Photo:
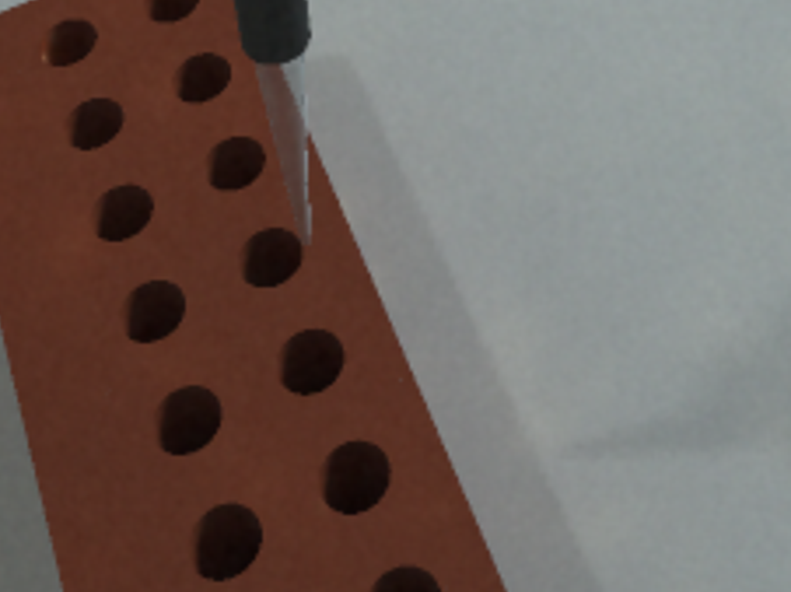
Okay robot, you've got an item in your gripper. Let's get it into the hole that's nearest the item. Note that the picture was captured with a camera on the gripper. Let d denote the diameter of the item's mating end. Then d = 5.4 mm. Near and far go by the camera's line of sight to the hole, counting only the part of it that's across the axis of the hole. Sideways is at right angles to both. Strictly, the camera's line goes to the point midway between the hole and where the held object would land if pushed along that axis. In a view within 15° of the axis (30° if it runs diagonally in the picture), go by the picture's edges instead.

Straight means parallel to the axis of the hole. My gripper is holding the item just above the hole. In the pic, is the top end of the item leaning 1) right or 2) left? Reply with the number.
1
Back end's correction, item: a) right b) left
b
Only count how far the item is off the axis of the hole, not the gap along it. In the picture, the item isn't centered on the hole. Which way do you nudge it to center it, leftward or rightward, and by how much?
Leftward, 4.8 mm
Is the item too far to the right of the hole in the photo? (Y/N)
Y
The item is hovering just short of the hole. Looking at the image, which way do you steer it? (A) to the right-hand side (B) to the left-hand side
B
